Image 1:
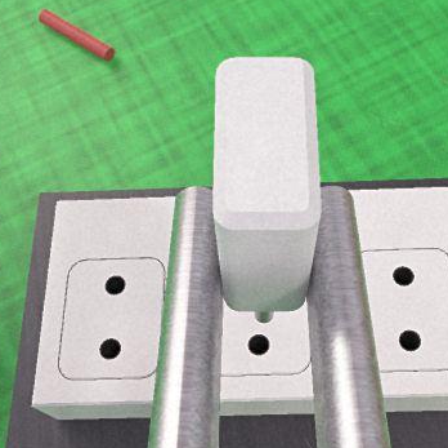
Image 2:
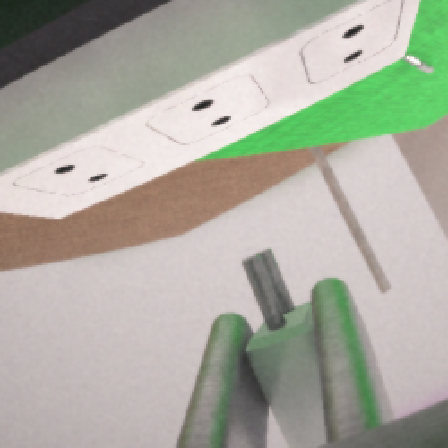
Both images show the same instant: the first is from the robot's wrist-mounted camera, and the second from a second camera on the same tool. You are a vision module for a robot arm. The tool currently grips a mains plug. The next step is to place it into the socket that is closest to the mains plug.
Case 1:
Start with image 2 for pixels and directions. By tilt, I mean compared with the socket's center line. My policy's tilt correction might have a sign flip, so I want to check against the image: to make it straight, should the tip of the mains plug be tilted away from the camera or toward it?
The tip should be tilted away from the camera.
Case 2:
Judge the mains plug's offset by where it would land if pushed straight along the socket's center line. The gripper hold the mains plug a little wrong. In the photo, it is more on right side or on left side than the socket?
Left side
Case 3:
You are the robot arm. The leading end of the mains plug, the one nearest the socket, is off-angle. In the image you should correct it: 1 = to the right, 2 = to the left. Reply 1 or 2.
2
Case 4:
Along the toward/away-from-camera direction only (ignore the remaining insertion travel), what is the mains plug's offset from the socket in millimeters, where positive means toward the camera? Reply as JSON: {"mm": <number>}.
{"mm": 3.3}
